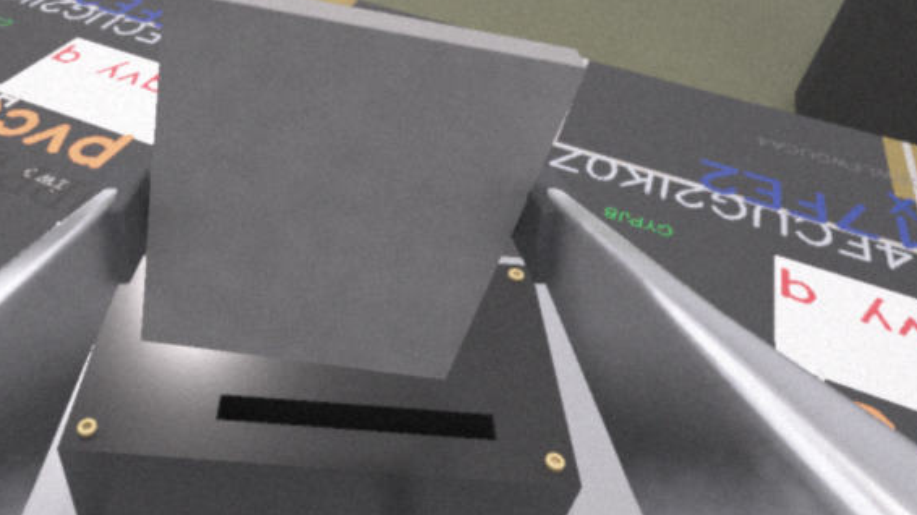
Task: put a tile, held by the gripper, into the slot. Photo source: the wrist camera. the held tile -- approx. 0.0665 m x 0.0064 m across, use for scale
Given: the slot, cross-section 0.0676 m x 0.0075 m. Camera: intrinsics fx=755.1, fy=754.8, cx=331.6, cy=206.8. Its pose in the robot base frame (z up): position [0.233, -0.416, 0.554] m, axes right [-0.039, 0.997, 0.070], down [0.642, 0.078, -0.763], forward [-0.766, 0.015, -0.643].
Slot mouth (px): (356, 417)
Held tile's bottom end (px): (297, 349)
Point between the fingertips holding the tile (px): (332, 201)
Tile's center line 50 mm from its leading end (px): (344, 167)
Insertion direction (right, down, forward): [-0.07, 0.76, 0.64]

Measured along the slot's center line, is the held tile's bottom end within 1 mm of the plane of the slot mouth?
No
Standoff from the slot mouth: 25.7 mm
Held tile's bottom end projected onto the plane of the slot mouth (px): (292, 418)

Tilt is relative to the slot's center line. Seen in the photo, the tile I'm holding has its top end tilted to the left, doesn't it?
No

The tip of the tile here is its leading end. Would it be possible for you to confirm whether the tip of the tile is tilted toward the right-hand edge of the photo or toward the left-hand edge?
It is tilted toward the left-hand edge.

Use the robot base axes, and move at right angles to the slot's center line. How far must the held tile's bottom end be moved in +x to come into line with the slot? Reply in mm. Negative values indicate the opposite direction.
-1.7

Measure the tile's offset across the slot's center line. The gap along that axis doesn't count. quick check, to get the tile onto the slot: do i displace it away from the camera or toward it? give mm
away from the camera, 2.4 mm

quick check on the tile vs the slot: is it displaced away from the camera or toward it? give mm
toward the camera, 2.4 mm

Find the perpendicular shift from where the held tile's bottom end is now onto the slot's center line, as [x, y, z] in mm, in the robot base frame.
[-1.7, 15.5, 0.0]

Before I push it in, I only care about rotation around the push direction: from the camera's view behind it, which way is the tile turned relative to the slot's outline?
Counterclockwise

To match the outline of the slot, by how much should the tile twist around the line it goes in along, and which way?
Clockwise, 2.3°.

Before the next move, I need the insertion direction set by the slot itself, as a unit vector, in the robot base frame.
[0.00, 0.00, -1.00]

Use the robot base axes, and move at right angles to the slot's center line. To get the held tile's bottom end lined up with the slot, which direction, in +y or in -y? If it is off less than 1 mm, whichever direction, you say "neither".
+y

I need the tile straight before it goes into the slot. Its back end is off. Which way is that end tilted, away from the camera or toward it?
Away from the camera.

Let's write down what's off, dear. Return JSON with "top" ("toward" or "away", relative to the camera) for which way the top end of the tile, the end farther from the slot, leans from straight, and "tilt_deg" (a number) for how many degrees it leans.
{"top": "away", "tilt_deg": 2.4}
